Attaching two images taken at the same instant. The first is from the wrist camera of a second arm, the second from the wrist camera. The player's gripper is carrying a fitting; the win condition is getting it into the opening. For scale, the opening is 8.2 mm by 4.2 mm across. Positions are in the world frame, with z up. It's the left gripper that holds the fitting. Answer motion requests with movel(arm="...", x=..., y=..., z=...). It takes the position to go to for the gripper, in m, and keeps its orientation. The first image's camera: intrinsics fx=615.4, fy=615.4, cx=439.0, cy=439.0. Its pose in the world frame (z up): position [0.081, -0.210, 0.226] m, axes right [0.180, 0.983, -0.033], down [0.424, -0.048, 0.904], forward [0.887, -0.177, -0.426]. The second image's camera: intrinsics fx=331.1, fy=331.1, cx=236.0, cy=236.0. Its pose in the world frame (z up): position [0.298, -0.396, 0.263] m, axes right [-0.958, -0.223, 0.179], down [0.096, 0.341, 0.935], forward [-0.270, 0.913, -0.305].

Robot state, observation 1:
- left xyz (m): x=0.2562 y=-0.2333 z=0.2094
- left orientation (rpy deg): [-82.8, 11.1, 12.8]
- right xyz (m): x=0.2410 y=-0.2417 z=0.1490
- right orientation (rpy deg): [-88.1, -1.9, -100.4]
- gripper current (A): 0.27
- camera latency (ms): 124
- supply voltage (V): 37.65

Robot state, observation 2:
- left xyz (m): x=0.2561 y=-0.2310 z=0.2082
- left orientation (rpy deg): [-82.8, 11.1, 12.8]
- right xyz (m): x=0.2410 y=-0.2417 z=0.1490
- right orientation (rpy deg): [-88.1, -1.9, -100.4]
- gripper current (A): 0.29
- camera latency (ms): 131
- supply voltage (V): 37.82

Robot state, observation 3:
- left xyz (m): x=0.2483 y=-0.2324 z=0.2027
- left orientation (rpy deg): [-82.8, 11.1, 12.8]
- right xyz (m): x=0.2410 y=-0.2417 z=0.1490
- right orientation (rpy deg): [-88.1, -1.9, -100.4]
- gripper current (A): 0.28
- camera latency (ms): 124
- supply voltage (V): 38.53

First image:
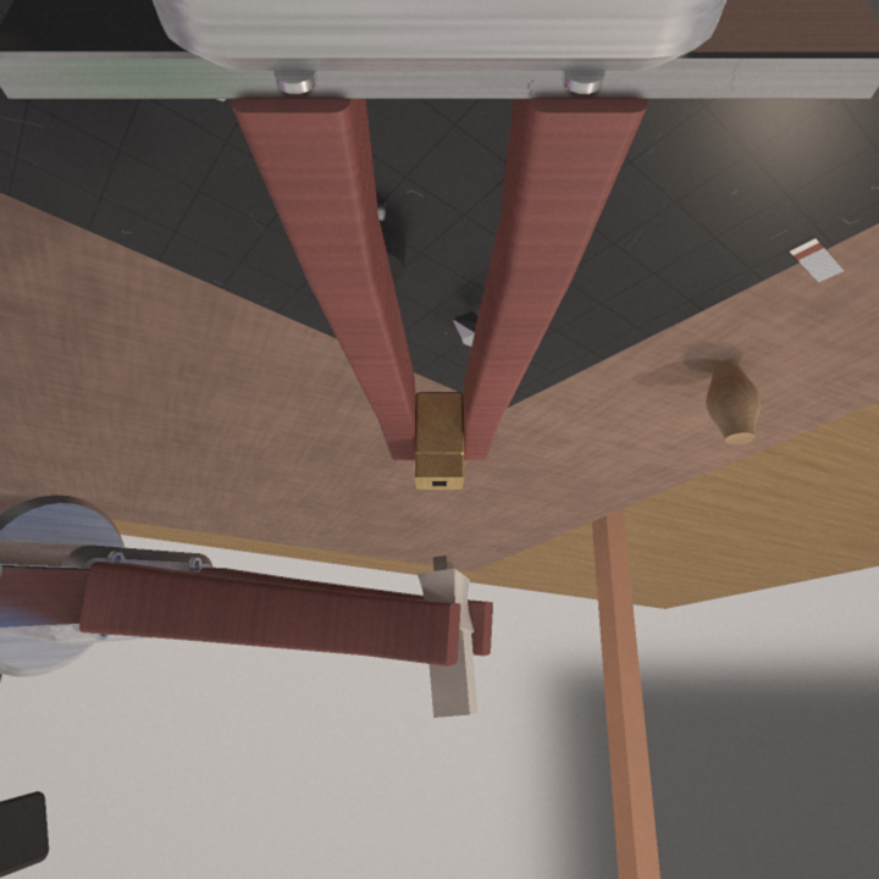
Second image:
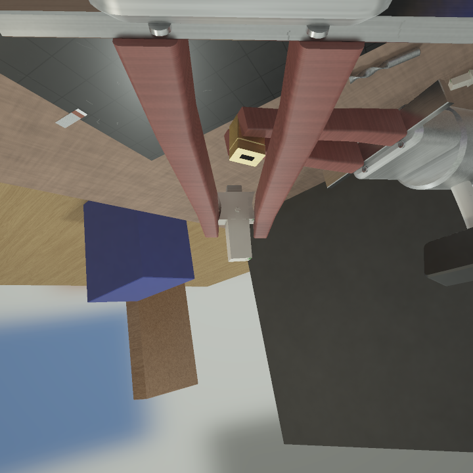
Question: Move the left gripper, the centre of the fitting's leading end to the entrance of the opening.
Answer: movel(arm="left", x=0.2369, y=-0.2319, z=0.1847)
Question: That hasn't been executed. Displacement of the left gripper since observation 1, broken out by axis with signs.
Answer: x=-0.0079 y=0.0009 z=-0.0067
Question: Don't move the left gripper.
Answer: movel(arm="left", x=0.2483, y=-0.2324, z=0.2027)
